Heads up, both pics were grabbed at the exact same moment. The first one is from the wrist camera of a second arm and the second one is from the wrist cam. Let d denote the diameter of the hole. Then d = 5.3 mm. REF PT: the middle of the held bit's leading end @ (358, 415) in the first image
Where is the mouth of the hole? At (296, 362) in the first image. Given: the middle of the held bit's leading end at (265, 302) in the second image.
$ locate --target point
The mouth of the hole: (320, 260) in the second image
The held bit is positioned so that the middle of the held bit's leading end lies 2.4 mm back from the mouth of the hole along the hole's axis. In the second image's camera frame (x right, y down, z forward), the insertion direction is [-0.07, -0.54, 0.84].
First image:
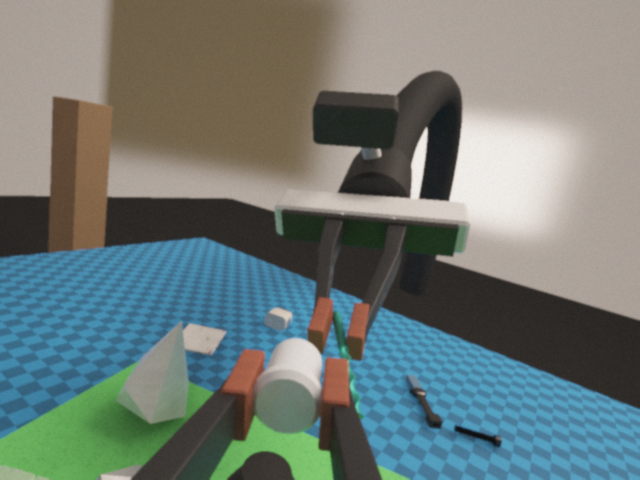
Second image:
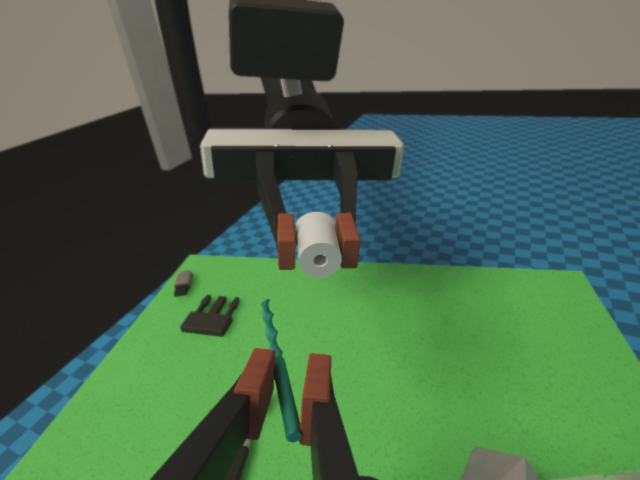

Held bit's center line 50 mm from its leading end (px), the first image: (339, 332)
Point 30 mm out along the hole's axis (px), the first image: (305, 326)
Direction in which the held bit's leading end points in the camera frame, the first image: [0.05, 0.35, -0.93]
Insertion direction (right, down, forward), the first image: [-0.09, 0.19, -0.98]
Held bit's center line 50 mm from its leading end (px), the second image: (284, 391)
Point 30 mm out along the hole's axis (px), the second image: (328, 313)
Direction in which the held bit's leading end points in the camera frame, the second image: [-0.22, -0.39, 0.89]
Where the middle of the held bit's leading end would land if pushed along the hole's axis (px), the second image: (265, 298)
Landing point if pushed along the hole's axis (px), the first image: (358, 420)
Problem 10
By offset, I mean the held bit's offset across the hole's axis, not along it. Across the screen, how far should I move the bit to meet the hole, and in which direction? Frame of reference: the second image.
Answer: 23.2 mm to the right
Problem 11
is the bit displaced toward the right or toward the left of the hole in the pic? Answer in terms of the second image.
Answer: toward the left
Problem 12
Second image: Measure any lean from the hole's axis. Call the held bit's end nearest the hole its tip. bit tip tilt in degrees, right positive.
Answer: -9
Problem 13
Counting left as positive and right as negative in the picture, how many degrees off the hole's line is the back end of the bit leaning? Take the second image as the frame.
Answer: -9°
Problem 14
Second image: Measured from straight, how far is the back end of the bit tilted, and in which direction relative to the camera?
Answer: 9°, toward the camera
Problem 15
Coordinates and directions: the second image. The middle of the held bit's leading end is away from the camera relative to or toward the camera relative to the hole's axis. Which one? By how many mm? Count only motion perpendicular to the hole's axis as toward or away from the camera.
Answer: Away, 18.2 mm
